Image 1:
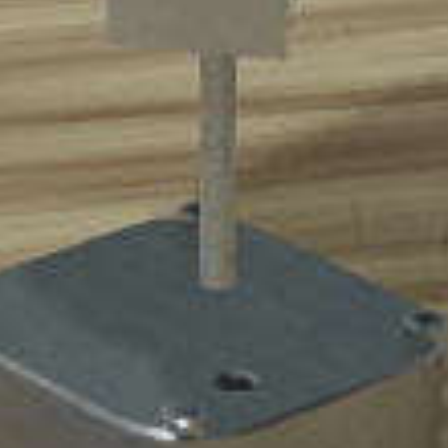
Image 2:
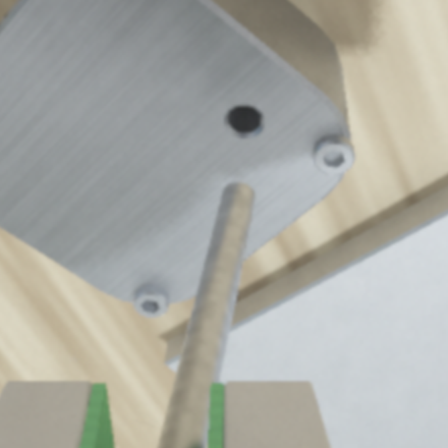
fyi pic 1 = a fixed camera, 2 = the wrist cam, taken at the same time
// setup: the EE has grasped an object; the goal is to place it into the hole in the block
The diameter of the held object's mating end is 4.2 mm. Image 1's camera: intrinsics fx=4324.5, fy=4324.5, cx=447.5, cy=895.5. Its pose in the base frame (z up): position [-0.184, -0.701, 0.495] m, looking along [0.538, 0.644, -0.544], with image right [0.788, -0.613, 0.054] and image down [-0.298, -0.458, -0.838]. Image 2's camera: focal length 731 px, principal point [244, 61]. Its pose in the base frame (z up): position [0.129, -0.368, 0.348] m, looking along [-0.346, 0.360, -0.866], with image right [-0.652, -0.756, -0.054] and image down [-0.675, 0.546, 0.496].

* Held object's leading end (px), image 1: [218, 282]
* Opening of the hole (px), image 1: [234, 380]
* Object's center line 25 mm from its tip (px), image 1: [218, 74]
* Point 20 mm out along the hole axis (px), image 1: [239, 224]
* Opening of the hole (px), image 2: [244, 121]
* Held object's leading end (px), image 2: [239, 194]
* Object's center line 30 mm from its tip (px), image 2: [187, 424]
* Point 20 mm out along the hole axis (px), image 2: [234, 223]
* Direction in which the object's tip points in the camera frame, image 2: [0.15, -0.52, 0.84]
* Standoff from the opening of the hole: 12.5 mm
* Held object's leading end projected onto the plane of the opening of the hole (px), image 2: [244, 135]
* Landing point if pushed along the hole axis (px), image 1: [215, 379]
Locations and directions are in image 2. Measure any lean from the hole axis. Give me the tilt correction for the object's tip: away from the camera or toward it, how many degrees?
Away from the camera, 2°
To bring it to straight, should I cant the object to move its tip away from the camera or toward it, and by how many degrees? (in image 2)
Tip away from the camera, 2°
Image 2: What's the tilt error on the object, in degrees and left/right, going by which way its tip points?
5° right
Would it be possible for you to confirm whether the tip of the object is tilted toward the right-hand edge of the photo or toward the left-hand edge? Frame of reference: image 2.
It is tilted toward the right-hand edge.
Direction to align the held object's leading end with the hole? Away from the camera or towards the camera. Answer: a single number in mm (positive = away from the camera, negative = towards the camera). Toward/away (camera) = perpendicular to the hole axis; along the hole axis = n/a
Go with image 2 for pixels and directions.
-2.2
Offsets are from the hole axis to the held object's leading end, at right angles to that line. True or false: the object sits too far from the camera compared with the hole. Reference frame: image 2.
True
